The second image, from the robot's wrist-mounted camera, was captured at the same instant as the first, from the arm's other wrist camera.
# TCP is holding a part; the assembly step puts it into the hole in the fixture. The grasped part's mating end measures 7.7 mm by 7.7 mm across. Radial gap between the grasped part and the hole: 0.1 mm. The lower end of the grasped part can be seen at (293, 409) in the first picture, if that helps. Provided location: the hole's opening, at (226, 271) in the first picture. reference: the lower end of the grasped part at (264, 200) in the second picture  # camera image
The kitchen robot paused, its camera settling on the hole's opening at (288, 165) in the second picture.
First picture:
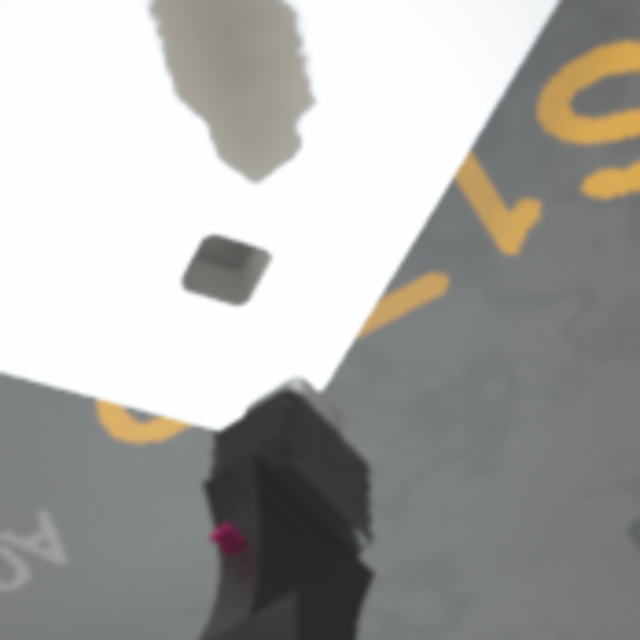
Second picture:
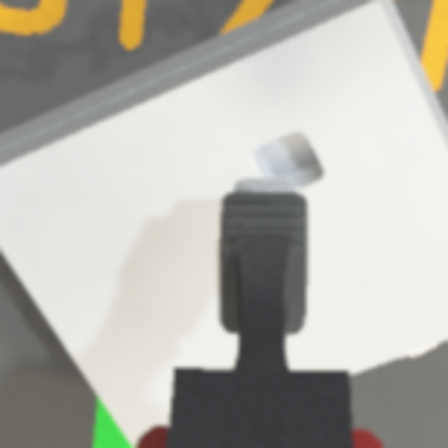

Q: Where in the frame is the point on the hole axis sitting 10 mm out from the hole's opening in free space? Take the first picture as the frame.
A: (234, 333)
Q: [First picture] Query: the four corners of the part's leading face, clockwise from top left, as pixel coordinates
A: (244, 403), (299, 368), (341, 414), (287, 447)
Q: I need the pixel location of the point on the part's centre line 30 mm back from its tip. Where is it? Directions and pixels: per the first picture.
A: (288, 625)
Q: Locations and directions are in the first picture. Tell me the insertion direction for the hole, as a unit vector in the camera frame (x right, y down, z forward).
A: [-0.10, -0.72, 0.69]
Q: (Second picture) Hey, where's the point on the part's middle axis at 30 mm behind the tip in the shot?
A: (261, 371)
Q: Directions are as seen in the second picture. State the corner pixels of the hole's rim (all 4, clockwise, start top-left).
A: (248, 152), (302, 129), (327, 178), (274, 200)
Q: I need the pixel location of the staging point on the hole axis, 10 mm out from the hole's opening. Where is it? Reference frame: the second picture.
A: (285, 200)
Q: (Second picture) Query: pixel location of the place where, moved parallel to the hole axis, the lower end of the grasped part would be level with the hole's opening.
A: (270, 133)
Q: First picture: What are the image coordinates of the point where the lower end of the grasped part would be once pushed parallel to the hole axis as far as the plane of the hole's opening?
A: (273, 285)
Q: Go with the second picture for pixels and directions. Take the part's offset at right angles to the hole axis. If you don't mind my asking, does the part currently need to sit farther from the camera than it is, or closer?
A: farther
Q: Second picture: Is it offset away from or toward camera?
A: Toward
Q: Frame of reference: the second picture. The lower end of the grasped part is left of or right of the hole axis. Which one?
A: left
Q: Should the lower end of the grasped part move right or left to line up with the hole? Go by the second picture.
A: right
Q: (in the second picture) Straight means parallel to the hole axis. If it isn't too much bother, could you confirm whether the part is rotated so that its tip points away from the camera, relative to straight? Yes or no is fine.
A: No
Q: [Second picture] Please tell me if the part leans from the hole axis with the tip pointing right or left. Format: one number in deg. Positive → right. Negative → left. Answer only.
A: -2
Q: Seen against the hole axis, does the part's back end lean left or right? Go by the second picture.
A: right
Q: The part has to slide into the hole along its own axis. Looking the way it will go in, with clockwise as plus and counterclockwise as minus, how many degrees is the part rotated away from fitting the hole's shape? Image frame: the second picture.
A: +27°
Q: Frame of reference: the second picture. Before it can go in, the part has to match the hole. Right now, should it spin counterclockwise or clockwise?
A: counterclockwise
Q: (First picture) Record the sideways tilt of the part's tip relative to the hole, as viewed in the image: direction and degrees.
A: Right, 6°
